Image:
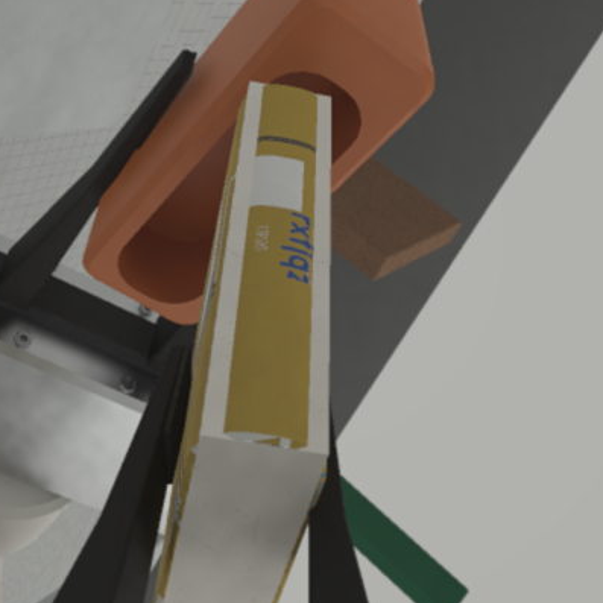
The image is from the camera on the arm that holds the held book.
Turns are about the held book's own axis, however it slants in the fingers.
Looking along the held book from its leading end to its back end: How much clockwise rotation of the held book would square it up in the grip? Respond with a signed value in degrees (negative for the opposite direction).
12
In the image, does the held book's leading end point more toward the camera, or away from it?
away
